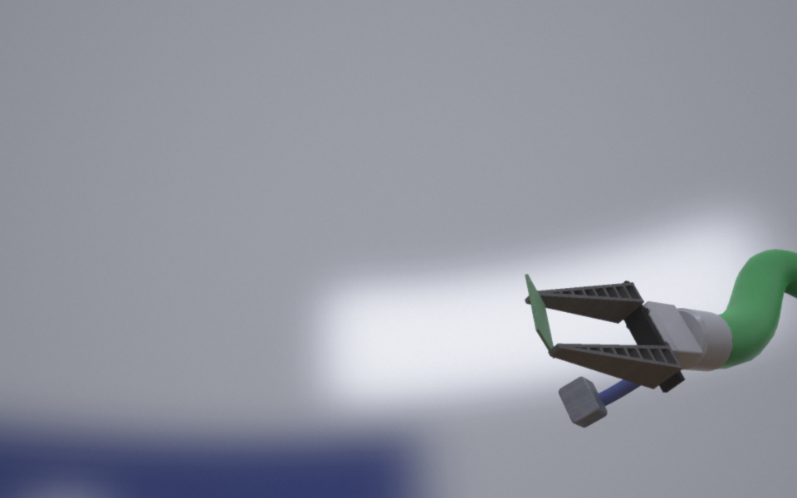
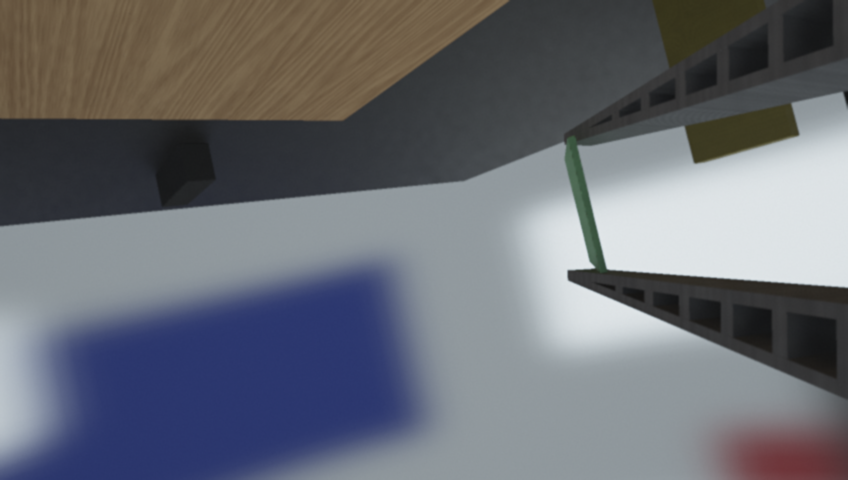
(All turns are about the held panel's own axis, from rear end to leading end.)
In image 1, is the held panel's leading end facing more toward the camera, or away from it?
Toward
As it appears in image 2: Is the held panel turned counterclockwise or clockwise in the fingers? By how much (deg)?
Counterclockwise, 12°
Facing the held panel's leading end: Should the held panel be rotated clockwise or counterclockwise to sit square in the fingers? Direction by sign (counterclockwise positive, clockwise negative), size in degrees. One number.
+12
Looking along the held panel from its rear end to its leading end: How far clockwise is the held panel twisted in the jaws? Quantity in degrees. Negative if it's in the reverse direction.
-12
